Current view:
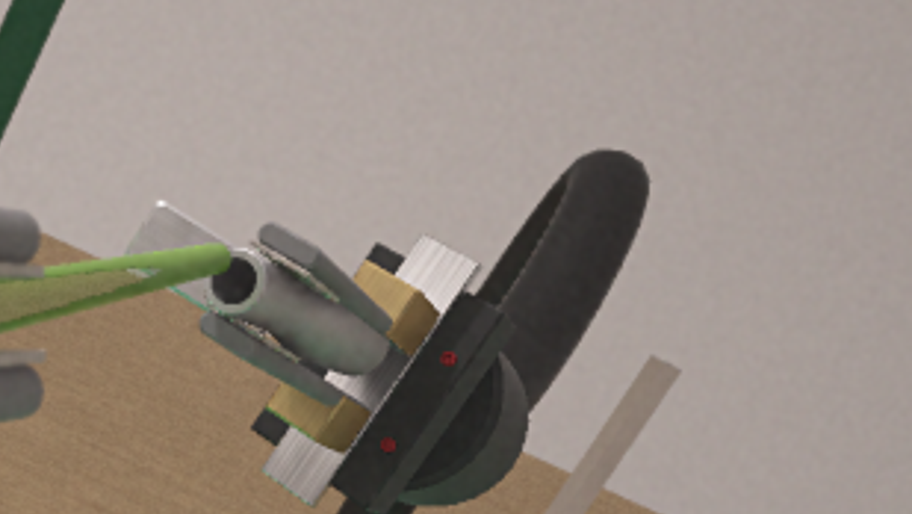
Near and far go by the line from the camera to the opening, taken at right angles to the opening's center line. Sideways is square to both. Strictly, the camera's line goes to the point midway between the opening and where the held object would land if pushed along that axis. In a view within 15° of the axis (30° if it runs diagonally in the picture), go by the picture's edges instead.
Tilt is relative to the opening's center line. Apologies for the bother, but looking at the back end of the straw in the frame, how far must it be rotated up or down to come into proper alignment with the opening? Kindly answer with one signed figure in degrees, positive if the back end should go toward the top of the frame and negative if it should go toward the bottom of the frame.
+8°

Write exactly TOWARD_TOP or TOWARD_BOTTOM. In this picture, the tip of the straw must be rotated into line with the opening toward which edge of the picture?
TOWARD_BOTTOM

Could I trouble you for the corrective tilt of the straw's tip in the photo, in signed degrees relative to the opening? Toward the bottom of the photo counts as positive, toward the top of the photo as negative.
+8°

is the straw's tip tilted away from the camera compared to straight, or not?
yes

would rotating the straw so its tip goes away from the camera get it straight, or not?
no

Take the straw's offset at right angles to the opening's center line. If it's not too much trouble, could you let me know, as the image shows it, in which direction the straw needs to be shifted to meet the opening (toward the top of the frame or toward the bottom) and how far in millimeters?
Toward the bottom of the frame, 2.8 mm

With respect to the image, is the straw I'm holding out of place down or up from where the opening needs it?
up

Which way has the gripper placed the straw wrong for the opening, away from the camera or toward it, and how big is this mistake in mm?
Away from the camera, 1.7 mm.

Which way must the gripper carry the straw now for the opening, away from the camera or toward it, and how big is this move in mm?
Toward the camera, 1.7 mm.

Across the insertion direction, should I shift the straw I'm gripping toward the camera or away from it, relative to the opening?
I should shift it toward the camera.
